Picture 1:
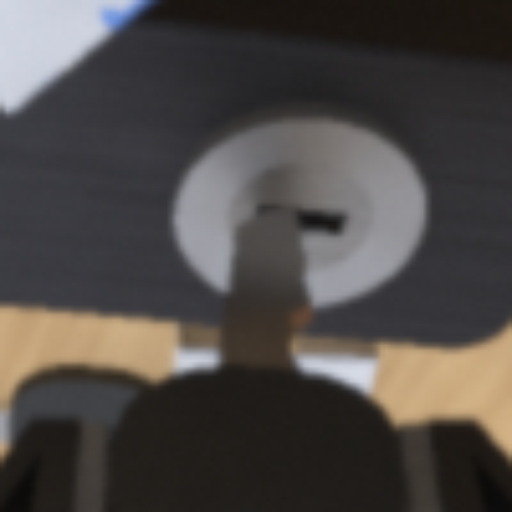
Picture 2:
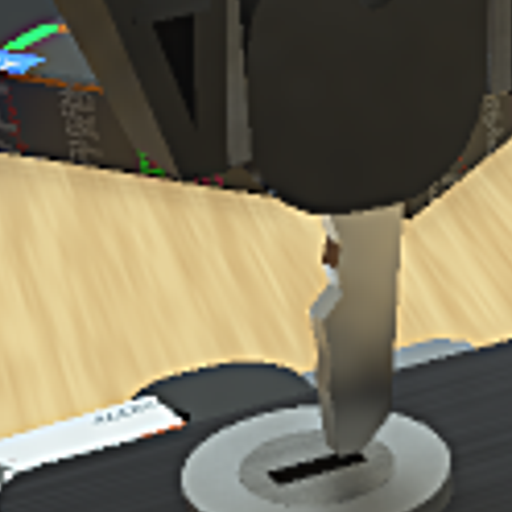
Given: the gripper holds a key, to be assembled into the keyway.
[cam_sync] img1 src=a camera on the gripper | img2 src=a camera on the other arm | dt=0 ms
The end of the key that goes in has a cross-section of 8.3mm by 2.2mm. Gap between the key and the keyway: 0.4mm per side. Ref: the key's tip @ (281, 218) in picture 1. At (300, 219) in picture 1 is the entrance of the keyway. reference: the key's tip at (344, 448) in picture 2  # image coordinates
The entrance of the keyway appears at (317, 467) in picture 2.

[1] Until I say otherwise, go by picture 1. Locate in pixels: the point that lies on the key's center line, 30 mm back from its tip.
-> (259, 435)
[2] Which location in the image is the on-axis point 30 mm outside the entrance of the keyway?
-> (317, 459)
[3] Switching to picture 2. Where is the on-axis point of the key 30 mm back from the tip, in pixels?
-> (358, 123)
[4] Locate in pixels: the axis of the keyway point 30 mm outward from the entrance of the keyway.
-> (272, 141)
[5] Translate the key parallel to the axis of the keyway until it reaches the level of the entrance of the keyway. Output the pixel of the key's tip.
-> (347, 468)
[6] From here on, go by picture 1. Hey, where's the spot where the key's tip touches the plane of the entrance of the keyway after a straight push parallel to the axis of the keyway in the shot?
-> (280, 204)
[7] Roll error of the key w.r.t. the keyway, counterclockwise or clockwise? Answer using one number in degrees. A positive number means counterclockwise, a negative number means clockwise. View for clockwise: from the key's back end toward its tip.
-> 8
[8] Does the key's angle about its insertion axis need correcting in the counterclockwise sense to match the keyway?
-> No.
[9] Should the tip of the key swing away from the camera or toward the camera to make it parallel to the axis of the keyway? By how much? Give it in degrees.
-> Toward, 7°
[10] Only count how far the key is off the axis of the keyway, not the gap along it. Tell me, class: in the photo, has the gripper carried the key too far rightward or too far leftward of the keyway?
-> It has carried it too far leftward.
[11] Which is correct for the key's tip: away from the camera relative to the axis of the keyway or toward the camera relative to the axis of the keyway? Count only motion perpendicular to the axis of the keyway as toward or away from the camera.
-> Toward
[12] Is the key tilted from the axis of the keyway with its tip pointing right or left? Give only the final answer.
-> Right
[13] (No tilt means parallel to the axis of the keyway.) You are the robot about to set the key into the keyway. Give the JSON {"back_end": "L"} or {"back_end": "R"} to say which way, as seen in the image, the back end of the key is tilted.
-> {"back_end": "L"}
